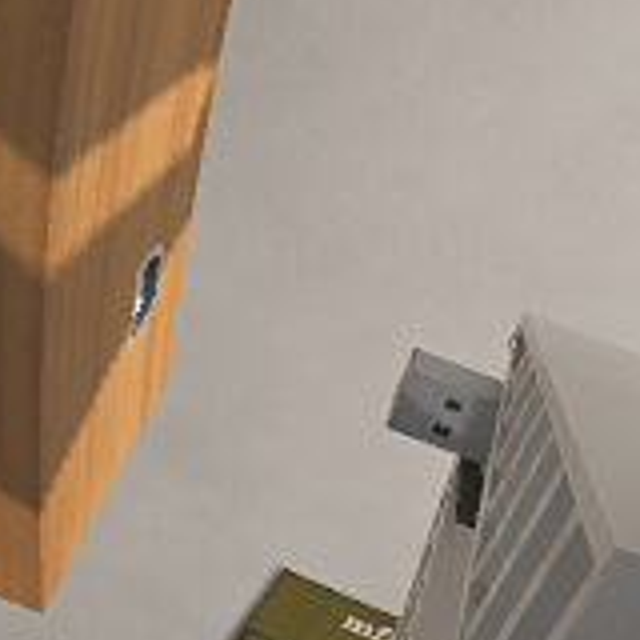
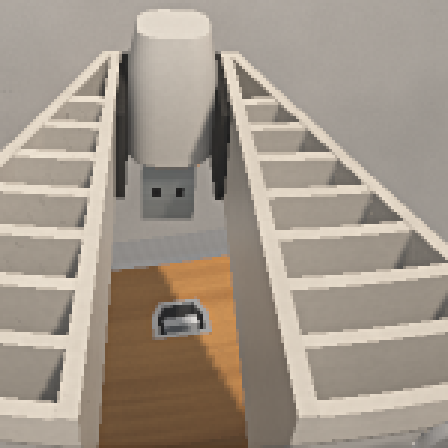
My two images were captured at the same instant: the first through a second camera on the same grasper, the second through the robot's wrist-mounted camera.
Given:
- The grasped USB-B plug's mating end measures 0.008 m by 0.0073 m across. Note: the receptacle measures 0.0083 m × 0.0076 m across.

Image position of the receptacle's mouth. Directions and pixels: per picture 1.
[146, 291]
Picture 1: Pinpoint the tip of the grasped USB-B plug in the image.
[401, 382]
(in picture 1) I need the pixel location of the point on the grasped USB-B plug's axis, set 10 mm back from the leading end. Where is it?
[486, 414]
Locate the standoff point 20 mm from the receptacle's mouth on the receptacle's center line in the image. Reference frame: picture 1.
[313, 340]
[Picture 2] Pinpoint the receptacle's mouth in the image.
[180, 317]
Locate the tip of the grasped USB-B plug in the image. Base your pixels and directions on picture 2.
[167, 206]
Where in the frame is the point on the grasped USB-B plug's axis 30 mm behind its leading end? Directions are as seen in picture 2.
[172, 43]
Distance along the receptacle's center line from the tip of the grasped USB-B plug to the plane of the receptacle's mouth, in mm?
30.6 mm
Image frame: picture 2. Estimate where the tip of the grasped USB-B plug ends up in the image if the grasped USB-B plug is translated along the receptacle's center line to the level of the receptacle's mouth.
[182, 331]
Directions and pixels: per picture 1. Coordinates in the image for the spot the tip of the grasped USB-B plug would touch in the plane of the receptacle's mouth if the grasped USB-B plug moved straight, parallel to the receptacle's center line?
[135, 305]
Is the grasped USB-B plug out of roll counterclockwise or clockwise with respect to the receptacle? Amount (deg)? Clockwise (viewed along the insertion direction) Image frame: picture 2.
clockwise, 5.0 degrees
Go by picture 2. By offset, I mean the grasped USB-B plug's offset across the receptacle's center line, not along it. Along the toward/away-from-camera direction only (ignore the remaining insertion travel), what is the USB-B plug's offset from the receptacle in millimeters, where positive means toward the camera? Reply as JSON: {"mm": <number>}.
{"mm": 3.6}
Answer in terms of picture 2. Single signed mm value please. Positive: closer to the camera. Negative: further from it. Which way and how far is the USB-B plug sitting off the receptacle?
3.6
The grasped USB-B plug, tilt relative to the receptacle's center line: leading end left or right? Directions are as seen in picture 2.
left
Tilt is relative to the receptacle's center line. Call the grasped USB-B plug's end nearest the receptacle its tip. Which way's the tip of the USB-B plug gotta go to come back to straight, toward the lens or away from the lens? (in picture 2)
Toward
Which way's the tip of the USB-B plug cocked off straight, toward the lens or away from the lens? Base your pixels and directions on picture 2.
Away
